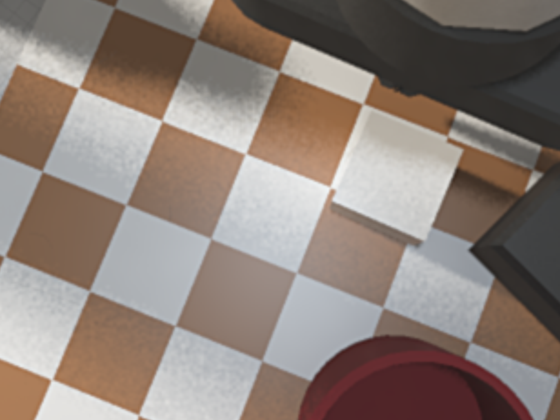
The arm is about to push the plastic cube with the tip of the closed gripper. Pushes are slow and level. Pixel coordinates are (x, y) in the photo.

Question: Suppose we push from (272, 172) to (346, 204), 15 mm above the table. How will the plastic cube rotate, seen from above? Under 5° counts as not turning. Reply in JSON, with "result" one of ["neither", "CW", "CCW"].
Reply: {"result": "CCW"}
